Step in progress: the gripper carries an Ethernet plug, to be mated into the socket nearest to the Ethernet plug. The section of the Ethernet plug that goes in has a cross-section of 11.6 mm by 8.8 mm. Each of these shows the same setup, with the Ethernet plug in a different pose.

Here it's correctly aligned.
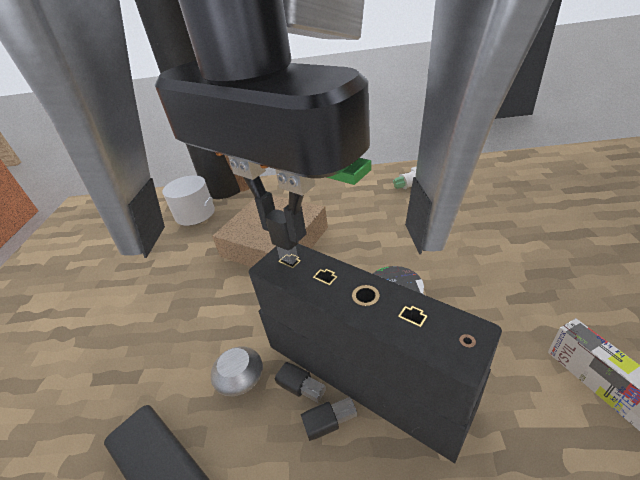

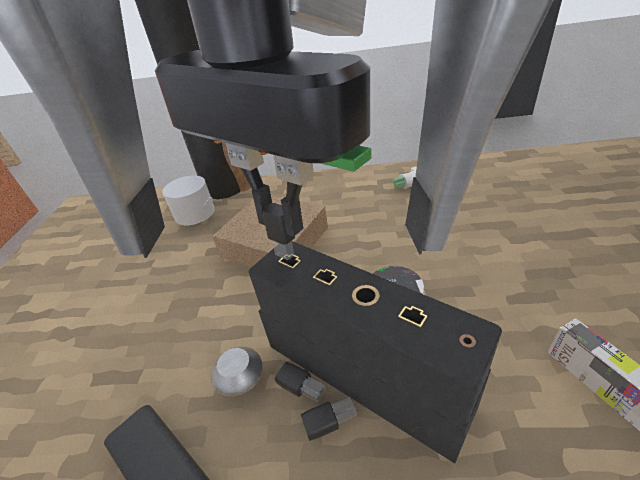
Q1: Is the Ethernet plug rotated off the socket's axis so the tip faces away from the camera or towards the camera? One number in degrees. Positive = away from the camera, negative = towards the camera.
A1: -2

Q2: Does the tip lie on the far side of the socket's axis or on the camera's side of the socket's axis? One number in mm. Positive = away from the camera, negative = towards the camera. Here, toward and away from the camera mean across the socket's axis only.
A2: -1.2

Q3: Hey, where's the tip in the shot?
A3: (284, 255)

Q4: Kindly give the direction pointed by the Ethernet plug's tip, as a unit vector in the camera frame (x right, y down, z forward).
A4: [0.09, 0.79, 0.60]

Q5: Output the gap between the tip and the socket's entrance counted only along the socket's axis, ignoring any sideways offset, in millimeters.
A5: 7.3

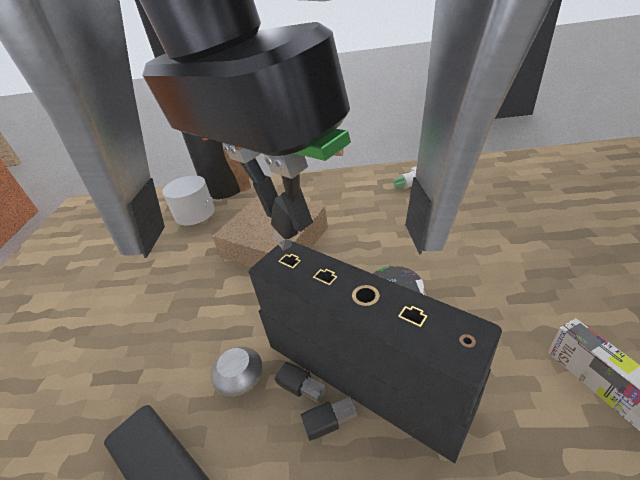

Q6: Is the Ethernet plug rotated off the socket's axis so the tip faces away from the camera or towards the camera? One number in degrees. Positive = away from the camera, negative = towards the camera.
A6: 15

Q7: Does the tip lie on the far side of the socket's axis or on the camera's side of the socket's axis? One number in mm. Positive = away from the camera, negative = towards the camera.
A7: -1.6

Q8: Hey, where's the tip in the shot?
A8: (281, 242)

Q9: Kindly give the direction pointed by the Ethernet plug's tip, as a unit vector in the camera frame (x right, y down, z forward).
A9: [-0.18, 0.62, 0.77]

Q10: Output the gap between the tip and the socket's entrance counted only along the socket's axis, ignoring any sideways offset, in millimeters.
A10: 18.8

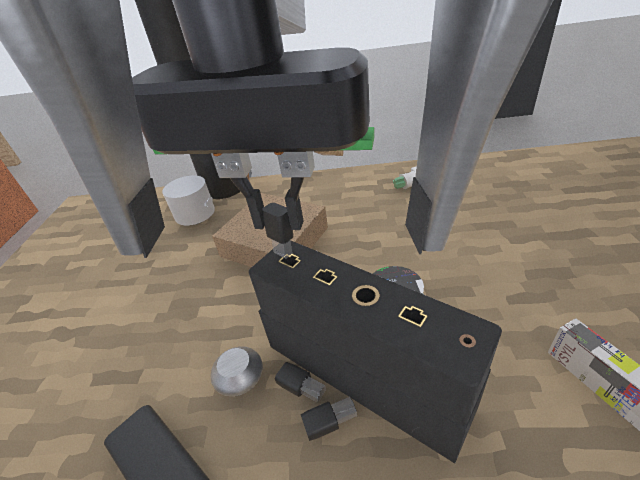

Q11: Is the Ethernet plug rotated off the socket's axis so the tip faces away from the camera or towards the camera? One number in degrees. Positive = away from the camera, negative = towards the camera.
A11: 0

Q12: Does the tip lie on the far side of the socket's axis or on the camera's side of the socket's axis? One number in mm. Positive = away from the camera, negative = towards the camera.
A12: 3.8

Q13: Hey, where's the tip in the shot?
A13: (283, 253)

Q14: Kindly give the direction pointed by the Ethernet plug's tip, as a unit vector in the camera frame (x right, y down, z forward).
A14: [0.07, 0.78, 0.62]

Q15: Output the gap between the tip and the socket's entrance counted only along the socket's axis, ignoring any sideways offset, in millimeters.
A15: 5.0

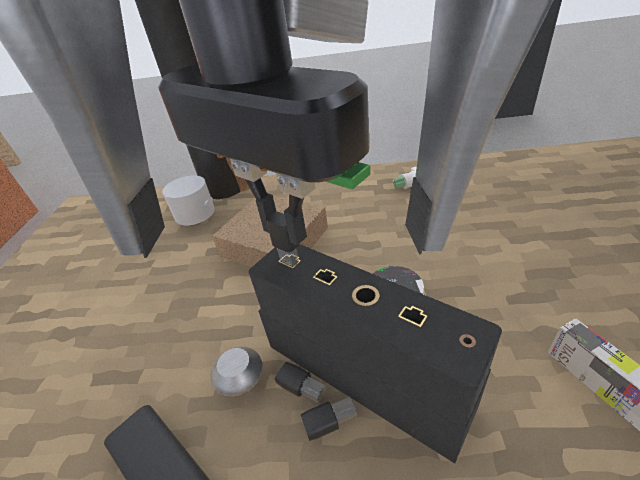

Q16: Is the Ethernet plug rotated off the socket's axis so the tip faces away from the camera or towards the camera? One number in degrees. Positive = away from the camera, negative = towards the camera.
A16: 0

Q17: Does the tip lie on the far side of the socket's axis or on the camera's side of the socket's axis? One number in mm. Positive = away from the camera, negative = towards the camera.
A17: 0.0

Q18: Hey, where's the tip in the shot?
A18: (289, 260)

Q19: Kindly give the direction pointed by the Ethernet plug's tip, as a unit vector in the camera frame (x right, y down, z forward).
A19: [0.12, 0.76, 0.64]

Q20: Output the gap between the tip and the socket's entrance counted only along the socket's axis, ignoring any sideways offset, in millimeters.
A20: 0.2

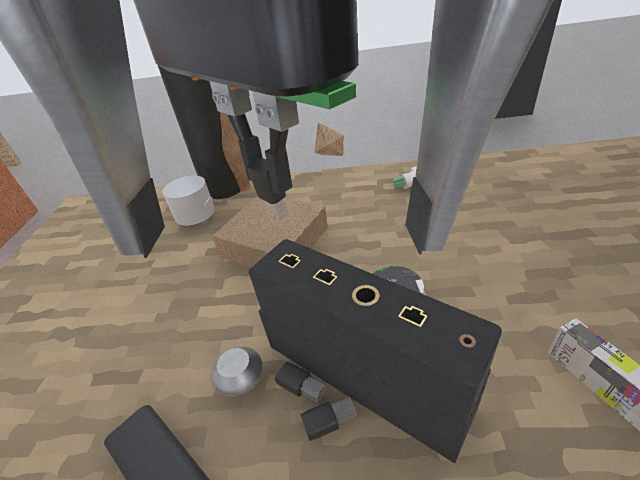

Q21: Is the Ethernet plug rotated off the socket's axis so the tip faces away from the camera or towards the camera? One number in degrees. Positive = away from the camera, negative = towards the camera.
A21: 3

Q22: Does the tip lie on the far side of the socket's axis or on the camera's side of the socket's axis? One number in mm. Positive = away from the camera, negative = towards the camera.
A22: -0.1

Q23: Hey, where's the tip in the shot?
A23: (278, 214)

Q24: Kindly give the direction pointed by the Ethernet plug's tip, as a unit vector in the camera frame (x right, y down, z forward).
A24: [0.19, 0.71, 0.68]

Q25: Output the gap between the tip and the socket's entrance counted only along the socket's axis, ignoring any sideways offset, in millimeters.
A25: 40.0

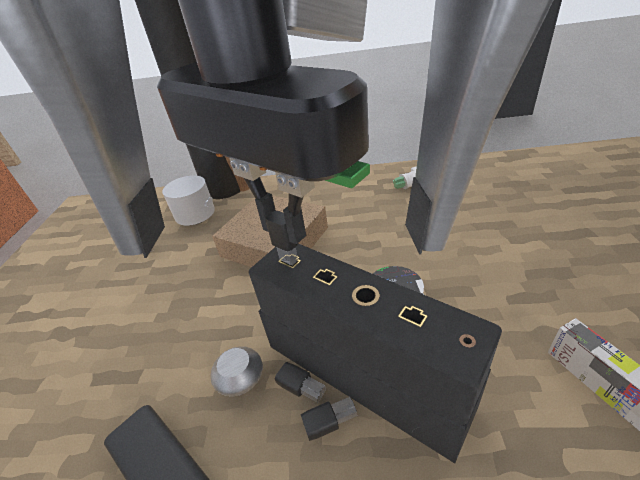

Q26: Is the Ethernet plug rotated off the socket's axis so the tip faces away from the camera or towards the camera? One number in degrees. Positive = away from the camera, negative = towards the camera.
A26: 0

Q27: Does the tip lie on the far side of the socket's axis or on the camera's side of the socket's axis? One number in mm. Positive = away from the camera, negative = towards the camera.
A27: 0.1

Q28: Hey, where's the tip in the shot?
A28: (289, 260)

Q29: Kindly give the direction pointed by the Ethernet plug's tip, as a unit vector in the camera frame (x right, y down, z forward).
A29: [0.12, 0.77, 0.63]

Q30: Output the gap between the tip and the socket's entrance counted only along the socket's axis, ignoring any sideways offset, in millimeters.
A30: 0.8
